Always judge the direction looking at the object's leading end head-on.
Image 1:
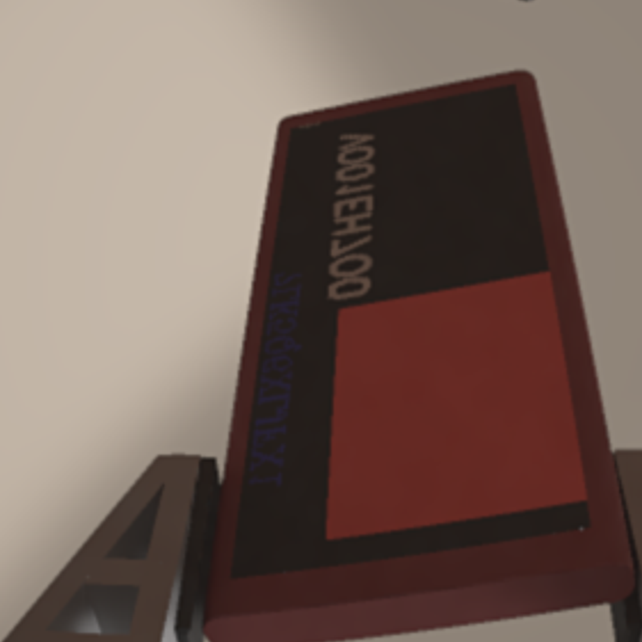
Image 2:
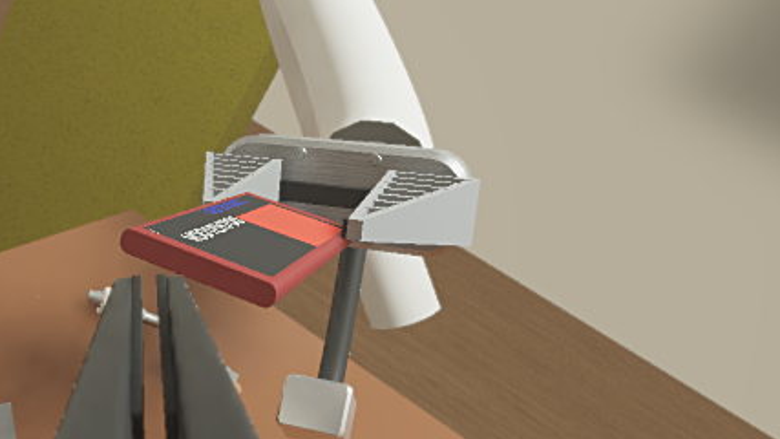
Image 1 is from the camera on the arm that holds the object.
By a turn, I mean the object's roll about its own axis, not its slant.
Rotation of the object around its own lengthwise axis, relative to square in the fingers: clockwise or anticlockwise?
clockwise
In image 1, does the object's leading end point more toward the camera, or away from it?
away
